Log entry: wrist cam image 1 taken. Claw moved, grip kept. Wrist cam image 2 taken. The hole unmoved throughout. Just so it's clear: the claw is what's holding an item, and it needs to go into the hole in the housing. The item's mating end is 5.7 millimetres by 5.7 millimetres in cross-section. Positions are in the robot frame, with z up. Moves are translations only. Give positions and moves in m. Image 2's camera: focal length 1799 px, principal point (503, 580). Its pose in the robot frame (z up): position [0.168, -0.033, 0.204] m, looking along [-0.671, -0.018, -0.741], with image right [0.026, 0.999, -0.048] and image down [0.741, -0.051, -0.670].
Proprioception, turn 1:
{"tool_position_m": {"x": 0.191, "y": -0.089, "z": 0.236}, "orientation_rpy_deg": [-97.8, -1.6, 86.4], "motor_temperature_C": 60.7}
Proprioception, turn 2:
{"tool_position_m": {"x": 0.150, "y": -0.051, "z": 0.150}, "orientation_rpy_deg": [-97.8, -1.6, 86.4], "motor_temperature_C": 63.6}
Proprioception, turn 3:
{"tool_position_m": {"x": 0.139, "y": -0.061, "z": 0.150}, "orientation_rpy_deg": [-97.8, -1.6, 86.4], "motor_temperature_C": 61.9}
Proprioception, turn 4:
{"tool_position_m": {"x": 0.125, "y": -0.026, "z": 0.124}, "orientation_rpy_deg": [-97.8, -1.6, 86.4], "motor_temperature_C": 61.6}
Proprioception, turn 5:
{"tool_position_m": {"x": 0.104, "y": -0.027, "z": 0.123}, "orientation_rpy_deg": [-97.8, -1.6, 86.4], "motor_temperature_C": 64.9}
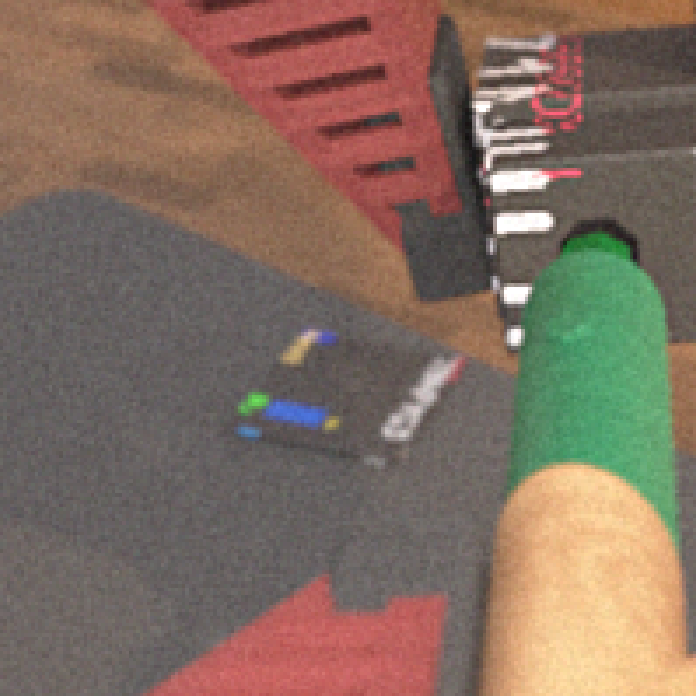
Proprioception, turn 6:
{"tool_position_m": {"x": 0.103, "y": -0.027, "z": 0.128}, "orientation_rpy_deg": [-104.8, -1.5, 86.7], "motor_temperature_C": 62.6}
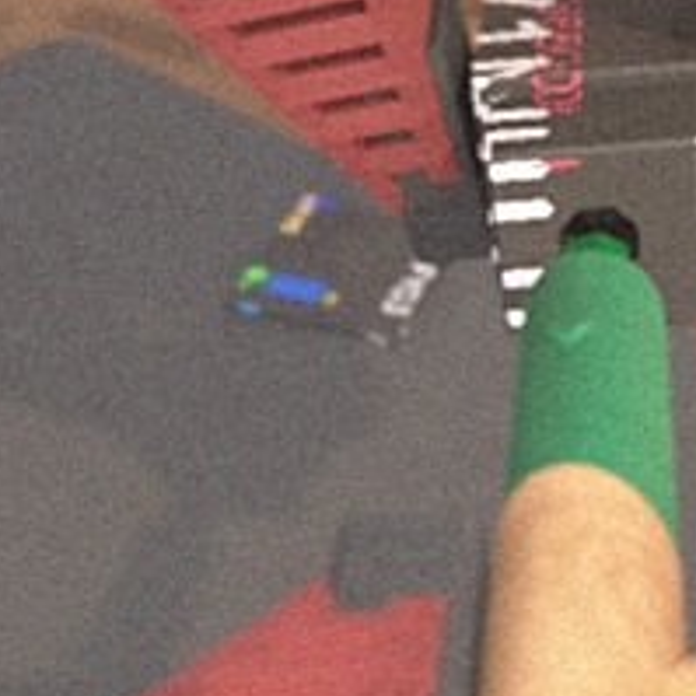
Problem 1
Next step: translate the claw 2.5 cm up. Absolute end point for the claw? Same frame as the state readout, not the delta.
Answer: {"x": 0.103, "y": -0.027, "z": 0.153}
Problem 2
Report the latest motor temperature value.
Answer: 62.6 C
